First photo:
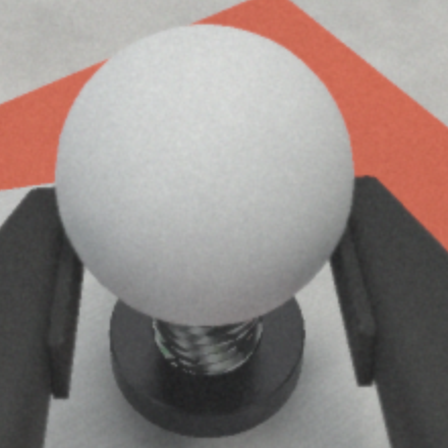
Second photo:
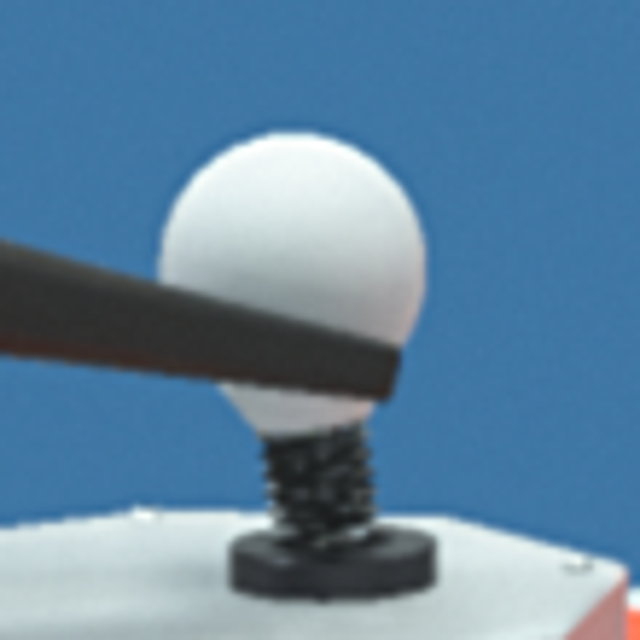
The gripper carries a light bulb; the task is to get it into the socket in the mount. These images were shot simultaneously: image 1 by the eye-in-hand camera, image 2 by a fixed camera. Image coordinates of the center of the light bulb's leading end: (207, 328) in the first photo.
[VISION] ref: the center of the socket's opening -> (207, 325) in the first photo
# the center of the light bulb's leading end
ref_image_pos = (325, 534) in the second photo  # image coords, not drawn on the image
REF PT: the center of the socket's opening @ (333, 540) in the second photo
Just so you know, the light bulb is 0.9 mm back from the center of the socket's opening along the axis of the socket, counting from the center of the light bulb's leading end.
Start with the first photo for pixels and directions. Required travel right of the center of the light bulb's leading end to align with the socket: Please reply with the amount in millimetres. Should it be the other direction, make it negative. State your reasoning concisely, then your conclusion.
Bottom at (207, 328), socket at (207, 325)
Gap along the axis ≈ 0.9 mm
Pushed straight in, it lands at (207, 332)
Its miss has a component of 0.3 px right
Scale that way ≈ 6.42 px/mm
Offset = 0.3 / 6.42 = 0.0 mm
Final answer: 0.0

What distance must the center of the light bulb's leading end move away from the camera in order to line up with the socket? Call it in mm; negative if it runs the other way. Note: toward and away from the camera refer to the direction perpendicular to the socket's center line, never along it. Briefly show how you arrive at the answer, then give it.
The first photo: bottom at (207, 328), socket at (207, 325)
The second photo: bottom at (325, 534), socket at (333, 540)
Let g be the gap along the axis, d the offset away from the first photo's camera, and s the offset to the right in the first photo
s ≈ 0.0 mm
In the first photo it looks -0.4 mm out along the axis: 0.58 g + 0.82 d = -0.4
In the second photo it looks 0.8 mm out along the axis: 0.98 g + 0.05 d - 0.17 s = 0.8
Solving: g = 0.9 mm, d = -1.1 mm
Final answer: 1.1

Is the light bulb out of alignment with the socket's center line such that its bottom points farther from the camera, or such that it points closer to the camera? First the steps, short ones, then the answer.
Bottom at (207, 328)
50 mm back along its center line: (203, 116)
If it were straight, that would be at (213, 88)
The difference has a component of 26.7 px closer to the camera
At about 5.56 px/mm, that's 26.7 / 5.56 = 4.8 mm
Its top leans asin(4.8 / 50) = 6° that way, so its bottom points farther from the camera
Final answer: farther
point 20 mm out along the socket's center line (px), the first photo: (209, 242)
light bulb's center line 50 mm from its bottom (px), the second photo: (284, 192)
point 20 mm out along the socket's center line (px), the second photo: (330, 403)
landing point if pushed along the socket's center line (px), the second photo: (325, 541)

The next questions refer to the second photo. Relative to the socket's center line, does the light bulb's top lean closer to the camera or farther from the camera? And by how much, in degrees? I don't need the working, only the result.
0°
